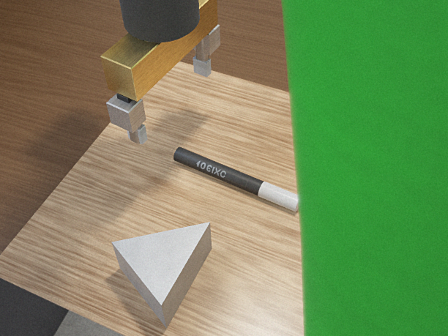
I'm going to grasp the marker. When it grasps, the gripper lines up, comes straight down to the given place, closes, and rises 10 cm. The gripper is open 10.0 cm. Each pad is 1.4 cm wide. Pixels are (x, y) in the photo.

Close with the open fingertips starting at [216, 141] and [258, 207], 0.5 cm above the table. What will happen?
It's held firmly, and lifts cleanly.
